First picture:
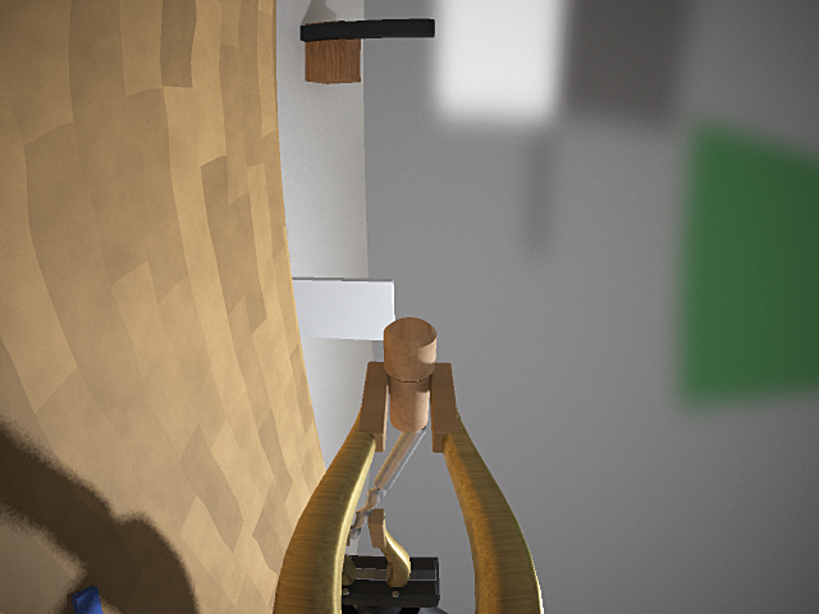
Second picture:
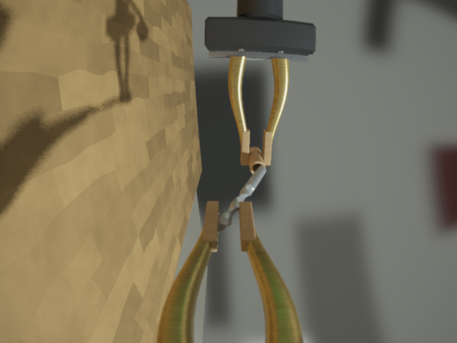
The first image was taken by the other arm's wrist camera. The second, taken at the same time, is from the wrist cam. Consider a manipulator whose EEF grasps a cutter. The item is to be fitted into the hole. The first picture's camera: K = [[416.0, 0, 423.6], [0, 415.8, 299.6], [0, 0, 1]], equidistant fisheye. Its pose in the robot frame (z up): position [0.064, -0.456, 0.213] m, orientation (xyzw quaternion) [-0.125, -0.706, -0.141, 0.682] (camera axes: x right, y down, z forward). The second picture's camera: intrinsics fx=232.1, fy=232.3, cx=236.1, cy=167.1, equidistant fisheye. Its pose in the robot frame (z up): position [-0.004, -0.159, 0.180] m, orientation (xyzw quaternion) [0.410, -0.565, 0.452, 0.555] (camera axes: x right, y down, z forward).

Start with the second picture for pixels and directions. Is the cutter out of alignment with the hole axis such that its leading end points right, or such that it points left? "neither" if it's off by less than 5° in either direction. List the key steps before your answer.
Leading end at (262, 169)
50 mm back along its center line: (245, 194)
If it were straight, that would be at (271, 197)
The difference has a component of 24.1 px left
At about 1.43 px/mm, that's 24.1 / 1.43 = 16.9 mm
Its tail end leans asin(16.9 / 50) = 20° that way, so its leading end points right
Final answer: Right
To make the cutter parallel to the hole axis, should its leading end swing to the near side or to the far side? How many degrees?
Near side, 8°
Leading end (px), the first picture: (418, 423)
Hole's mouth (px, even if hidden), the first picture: (408, 419)
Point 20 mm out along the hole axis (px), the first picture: (408, 453)
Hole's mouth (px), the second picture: (257, 168)
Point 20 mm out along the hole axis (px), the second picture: (260, 177)
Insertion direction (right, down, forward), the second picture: [-0.03, -0.38, 0.93]
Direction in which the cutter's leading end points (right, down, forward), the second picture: [0.34, -0.33, 0.88]
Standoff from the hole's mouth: 2.3 mm
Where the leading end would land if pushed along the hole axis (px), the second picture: (261, 168)
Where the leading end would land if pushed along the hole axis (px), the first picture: (418, 419)
